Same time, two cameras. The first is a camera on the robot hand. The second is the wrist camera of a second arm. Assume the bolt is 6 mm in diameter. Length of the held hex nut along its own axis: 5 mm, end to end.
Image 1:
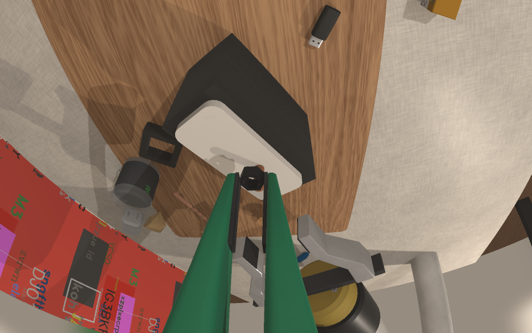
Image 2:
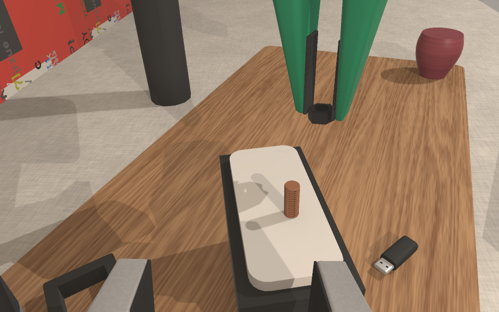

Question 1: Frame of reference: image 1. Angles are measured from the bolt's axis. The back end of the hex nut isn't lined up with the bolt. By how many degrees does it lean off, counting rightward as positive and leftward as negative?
-6°

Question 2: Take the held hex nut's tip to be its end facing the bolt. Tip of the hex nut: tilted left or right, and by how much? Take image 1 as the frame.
Right by 6°

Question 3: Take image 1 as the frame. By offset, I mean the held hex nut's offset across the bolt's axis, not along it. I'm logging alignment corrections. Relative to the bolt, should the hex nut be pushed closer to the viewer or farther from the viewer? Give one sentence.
It should be pushed farther from the viewer.

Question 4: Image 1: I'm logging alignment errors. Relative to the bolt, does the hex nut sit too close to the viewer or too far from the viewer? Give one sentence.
It sits too close to the viewer.

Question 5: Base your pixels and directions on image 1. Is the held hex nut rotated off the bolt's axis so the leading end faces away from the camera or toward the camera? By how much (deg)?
3 degrees away
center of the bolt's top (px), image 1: (258, 188)
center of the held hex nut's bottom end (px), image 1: (253, 173)
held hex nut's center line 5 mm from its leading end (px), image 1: (251, 182)
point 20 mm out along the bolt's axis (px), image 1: (256, 221)
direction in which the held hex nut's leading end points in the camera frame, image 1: [0.10, -0.71, 0.70]
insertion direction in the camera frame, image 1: [0.01, -0.75, 0.66]
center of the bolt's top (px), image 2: (292, 185)
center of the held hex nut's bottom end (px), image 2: (321, 119)
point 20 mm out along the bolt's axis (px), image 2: (293, 140)
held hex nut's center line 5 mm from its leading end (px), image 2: (321, 108)
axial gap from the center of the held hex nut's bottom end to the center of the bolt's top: 13 mm
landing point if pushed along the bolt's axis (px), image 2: (319, 146)
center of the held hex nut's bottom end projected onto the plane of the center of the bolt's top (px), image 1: (254, 151)

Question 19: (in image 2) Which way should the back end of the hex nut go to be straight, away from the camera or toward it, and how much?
Toward the camera, 5 degrees.

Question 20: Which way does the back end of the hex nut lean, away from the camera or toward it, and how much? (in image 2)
Away from the camera, 5 degrees.

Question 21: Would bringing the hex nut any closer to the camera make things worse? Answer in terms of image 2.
No

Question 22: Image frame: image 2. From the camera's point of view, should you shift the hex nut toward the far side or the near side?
The near side
